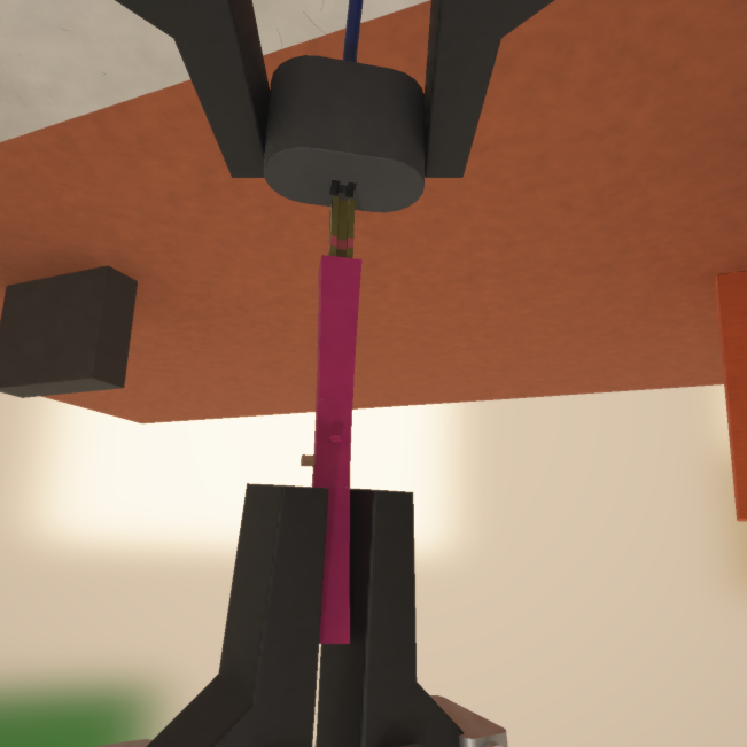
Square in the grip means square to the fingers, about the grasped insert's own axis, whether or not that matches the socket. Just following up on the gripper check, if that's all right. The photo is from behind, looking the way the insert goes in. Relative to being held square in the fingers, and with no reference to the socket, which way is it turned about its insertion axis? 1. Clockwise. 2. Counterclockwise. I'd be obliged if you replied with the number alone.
2
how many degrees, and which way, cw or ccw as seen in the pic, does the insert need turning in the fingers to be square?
20° cw
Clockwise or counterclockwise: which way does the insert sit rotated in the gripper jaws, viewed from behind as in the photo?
Counterclockwise
